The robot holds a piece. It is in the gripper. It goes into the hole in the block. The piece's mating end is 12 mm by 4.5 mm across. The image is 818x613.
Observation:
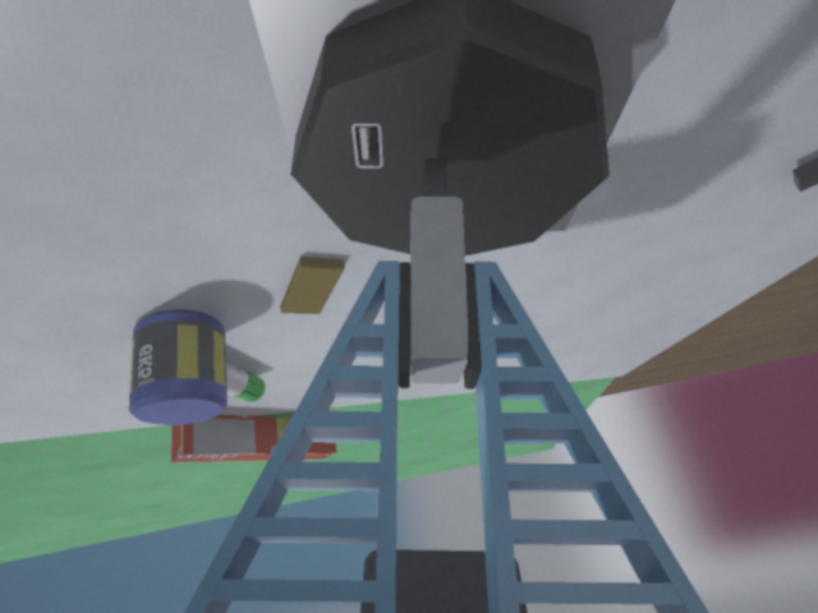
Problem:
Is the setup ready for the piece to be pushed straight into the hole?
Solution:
No. Swing the piece's rear end 3.4° toward the viewer, pivoting on its tip. Shift the piece 15.1 mm to the left and 1.7 mm toward the viewer. Then guide it straight in.
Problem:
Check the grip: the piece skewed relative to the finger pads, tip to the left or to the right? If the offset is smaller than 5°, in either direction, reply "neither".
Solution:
neither
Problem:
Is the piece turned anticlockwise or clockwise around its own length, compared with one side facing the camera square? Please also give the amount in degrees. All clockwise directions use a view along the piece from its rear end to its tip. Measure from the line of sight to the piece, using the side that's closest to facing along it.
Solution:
3.7° clockwise
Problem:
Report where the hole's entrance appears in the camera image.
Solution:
(368, 146)
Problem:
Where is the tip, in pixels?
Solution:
(434, 175)
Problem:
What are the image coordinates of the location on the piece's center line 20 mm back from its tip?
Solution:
(435, 252)
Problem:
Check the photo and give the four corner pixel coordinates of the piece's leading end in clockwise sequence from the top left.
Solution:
(425, 157), (446, 157), (442, 191), (423, 190)
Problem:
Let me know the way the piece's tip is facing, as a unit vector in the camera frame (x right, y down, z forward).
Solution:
[0.01, -0.92, 0.39]
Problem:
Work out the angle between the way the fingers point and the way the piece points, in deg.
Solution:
5.6
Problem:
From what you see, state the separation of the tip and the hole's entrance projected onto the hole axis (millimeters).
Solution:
6.5
